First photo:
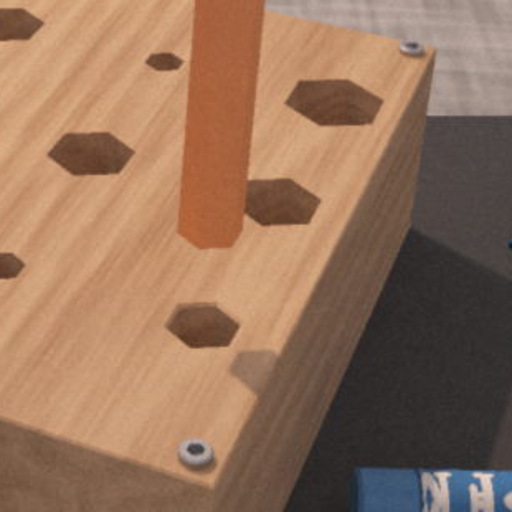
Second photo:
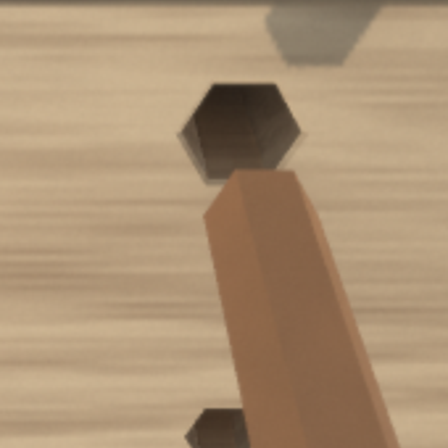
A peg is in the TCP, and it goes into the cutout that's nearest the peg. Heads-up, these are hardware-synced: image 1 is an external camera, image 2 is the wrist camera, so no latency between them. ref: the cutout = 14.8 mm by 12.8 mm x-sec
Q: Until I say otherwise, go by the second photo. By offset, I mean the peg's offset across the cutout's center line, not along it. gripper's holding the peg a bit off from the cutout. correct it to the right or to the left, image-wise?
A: to the right
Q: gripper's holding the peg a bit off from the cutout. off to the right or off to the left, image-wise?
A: to the left
